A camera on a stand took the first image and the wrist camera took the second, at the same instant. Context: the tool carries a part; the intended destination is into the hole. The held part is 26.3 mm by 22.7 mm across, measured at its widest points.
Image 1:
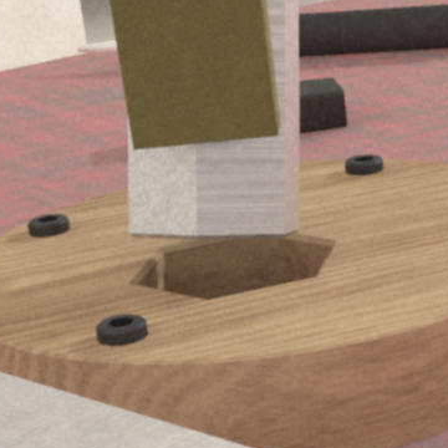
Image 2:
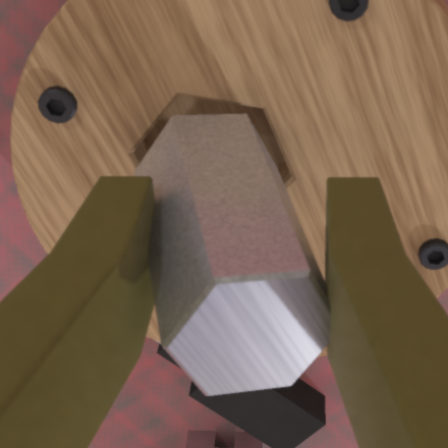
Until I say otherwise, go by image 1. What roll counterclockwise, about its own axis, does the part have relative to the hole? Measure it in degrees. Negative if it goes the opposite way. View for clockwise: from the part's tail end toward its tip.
4
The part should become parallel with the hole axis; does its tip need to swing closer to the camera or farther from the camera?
farther
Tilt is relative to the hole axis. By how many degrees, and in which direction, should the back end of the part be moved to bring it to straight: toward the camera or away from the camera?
14°, toward the camera
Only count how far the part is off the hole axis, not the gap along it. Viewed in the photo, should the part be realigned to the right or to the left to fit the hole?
Right
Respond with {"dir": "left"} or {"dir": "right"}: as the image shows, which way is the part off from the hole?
{"dir": "left"}
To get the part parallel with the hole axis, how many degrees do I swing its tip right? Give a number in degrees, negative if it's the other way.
7
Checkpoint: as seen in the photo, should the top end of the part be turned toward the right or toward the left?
left
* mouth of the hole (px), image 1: (235, 261)
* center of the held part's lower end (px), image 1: (216, 235)
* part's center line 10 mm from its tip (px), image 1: (215, 167)
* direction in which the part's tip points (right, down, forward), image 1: [0.00, 1.00, 0.05]
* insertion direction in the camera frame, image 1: [0.10, 0.95, 0.31]
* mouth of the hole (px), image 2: (212, 166)
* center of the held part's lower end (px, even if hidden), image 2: (206, 167)
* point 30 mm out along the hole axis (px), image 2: (193, 257)
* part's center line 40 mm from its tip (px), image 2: (250, 317)
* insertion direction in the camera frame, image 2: [0.00, -0.52, 0.86]
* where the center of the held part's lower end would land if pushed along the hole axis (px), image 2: (209, 155)
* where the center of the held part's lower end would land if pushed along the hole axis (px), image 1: (219, 264)
